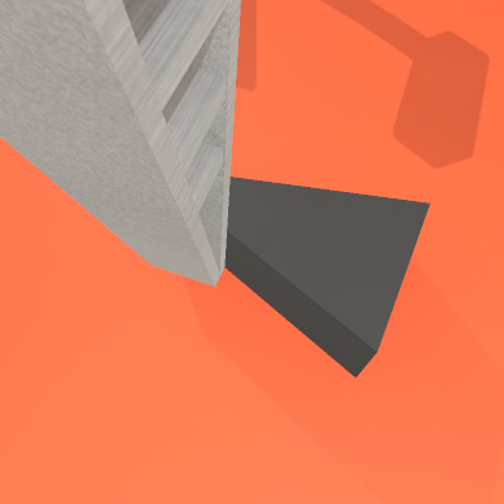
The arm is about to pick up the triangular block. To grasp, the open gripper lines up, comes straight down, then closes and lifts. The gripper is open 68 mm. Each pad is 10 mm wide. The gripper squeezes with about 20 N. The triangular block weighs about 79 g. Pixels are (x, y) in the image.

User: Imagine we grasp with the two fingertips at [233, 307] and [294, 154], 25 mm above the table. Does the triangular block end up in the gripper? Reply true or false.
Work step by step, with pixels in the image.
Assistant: Way in: clear.
The fingers overlap it by 5 mm from their tips.
Width at the pads: 32 mm
Once gripped, the pads press on it about 15° from head-on.
Weight: about 79 g
Center of mass: [305, 253], 16 mm horizontally from the middle of where it's gripped
The pads can hold that.
Answer: true
